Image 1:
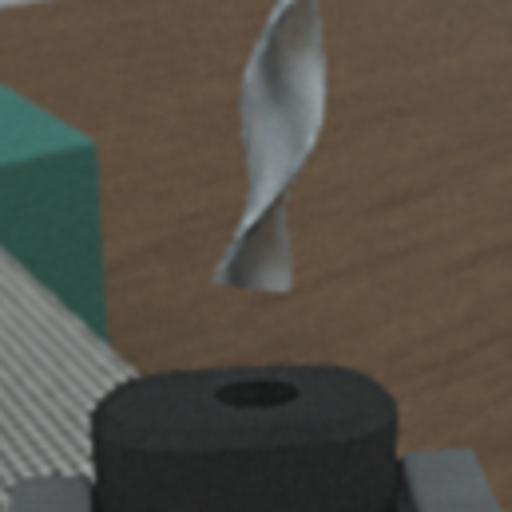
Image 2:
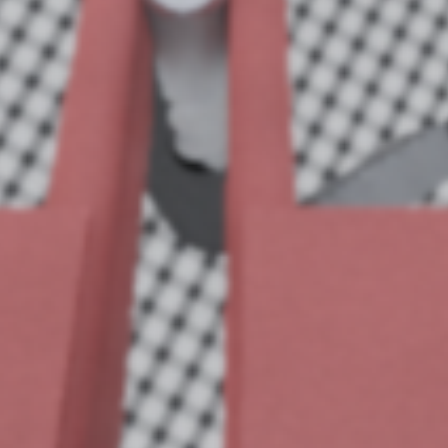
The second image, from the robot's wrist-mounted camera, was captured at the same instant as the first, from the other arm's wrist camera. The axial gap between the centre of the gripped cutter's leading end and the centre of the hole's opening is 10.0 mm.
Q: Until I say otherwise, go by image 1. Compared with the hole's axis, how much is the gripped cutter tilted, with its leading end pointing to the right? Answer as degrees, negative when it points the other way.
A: -10.7

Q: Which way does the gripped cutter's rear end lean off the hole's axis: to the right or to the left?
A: Right
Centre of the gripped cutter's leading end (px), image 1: (253, 284)
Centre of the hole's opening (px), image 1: (257, 393)
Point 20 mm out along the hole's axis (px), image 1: (250, 170)
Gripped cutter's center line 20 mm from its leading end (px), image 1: (290, 54)
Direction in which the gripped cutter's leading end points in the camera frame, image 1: [-0.14, 0.97, 0.20]
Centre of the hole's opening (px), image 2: (200, 143)
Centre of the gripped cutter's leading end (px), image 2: (205, 145)
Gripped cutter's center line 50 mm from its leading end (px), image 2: (195, 68)
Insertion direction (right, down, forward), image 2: [-0.08, 0.06, 0.99]
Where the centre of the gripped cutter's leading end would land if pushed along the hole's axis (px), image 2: (200, 144)
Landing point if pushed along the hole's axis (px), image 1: (256, 393)
